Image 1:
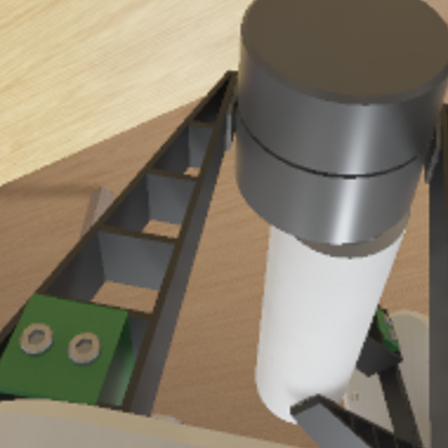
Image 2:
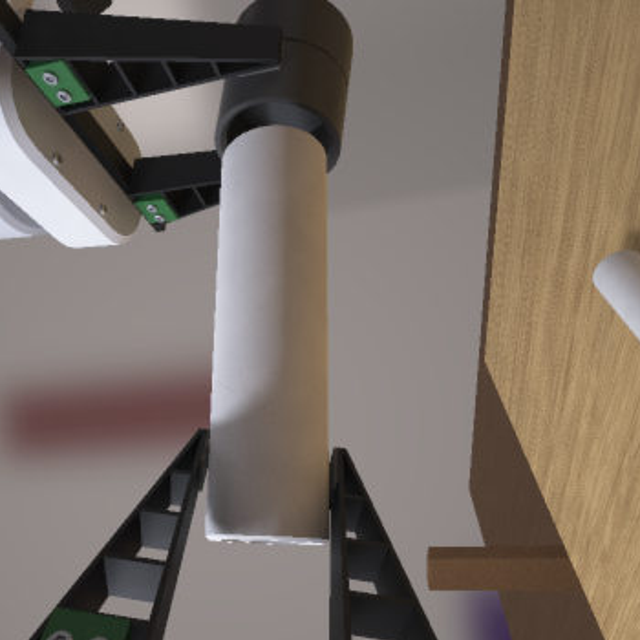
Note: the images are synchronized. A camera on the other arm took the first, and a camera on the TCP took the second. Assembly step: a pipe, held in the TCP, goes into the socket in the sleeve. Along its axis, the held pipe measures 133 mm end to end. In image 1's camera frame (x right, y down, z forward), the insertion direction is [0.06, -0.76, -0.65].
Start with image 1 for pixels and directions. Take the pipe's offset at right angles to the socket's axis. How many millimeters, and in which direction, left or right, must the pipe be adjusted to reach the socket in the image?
5.8 mm, left
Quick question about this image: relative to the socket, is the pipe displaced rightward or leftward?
It's displaced rightward.
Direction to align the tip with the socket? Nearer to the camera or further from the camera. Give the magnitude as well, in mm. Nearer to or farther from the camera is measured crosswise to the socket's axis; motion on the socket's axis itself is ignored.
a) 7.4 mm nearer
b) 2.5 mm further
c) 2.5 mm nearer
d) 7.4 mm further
c
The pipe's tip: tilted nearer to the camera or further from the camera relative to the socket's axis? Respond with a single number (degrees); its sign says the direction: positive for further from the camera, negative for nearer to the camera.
-6.7
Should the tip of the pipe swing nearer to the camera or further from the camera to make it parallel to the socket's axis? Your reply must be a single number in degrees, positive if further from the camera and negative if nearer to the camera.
+6.7
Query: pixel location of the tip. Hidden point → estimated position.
(342, 197)
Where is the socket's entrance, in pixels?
(325, 168)
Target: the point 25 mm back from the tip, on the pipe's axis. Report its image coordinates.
(331, 243)
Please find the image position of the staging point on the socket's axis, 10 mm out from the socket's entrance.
(320, 193)
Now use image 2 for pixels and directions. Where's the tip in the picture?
(273, 165)
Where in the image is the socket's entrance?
(276, 147)
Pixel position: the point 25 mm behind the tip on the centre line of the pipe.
(272, 227)
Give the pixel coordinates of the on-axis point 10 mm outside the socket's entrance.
(273, 171)
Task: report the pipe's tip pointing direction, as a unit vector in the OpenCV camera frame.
[0.04, -0.97, 0.23]
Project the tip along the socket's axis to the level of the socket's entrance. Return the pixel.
(278, 135)
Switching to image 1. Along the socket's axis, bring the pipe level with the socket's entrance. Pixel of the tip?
(348, 166)
